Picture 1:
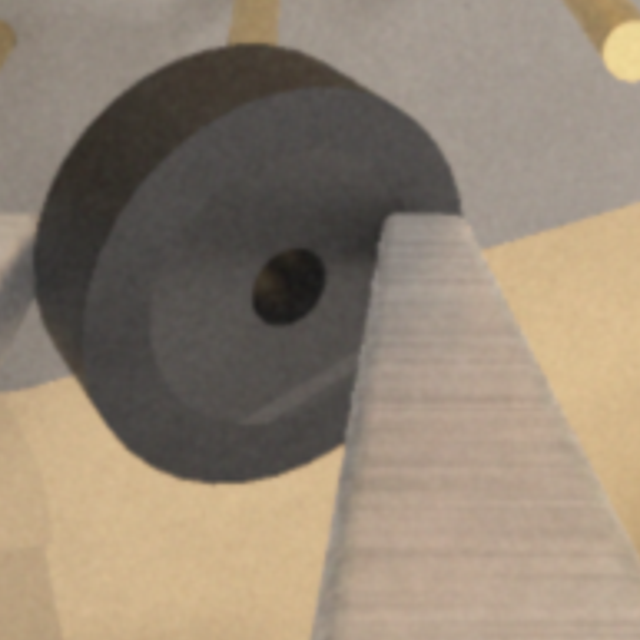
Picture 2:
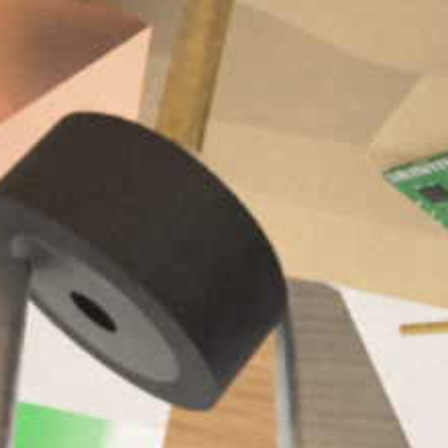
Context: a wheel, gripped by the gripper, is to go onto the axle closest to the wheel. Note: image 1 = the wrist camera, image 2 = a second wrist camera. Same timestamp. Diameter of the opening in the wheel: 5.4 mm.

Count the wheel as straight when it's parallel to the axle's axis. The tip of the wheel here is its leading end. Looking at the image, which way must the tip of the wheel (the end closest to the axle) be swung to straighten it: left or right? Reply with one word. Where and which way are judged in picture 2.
left
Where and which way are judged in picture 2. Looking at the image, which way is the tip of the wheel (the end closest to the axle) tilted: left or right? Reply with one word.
right
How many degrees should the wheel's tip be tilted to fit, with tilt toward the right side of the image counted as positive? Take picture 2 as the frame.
-25.8°
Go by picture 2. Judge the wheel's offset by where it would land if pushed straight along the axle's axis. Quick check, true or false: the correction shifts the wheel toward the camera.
False
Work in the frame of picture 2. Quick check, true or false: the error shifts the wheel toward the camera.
True
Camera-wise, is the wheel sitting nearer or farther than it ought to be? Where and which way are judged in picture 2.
nearer
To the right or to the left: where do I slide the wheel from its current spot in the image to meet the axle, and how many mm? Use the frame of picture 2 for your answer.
To the left, 1 mm
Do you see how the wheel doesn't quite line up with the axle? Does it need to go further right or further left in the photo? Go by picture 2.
It needs to go further left.
